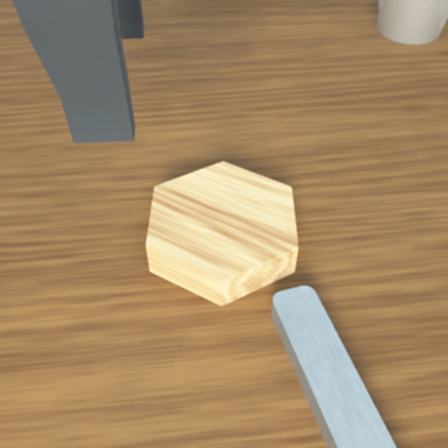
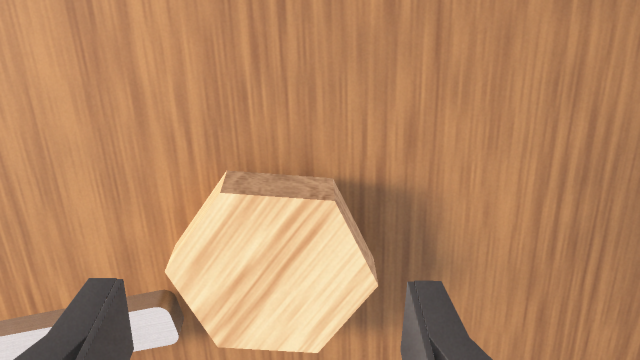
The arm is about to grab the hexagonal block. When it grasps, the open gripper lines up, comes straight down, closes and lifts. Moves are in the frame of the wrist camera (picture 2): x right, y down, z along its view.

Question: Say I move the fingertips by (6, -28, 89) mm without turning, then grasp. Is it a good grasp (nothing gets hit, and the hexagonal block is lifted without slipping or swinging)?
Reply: No.

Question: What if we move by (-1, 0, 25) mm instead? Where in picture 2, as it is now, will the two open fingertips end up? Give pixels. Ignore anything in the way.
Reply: (153, 294) and (387, 296)

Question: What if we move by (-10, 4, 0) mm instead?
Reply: (89, 329) and (364, 331)
